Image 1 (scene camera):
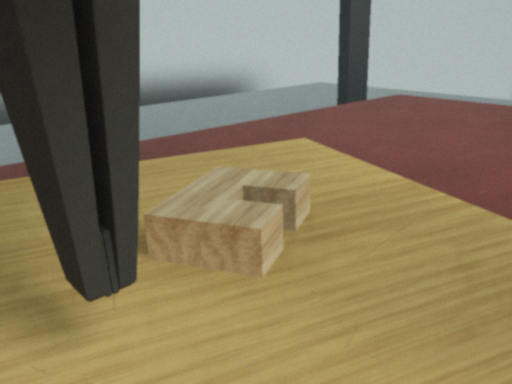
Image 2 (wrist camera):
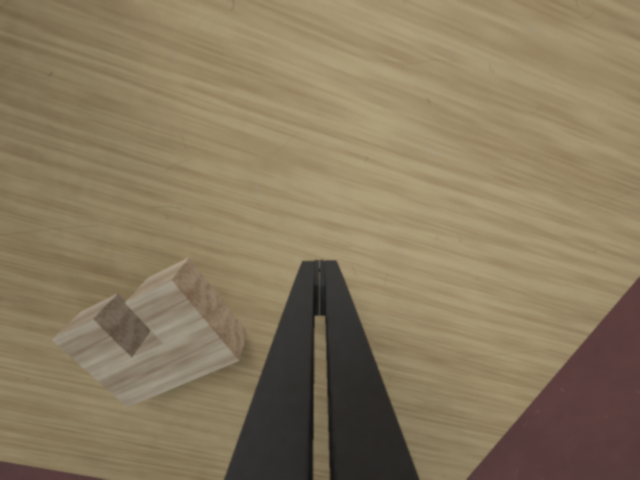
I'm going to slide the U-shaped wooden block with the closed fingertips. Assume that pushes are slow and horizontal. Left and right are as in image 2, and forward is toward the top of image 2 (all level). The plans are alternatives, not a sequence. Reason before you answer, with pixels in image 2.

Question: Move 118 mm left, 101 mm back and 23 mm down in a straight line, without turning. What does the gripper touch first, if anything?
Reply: Path of the gripper's tip: [319, 274] to [130, 396]
Height above the table: 29 mm to 5 mm
After 55 mm, a finger hits the U-shaped wooden block at [223, 342].
Answer: The U-shaped wooden block

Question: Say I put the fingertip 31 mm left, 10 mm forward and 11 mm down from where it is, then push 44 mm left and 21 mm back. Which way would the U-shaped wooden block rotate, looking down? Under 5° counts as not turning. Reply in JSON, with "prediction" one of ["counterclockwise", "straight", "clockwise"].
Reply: Center of mass: [159, 338]
Path: [249, 243] to [160, 284]
Looking along the push, its line passes 30 mm right of the center of mass.
Pushing on the right turns it counterclockwise.
Answer: {"prediction": "counterclockwise"}
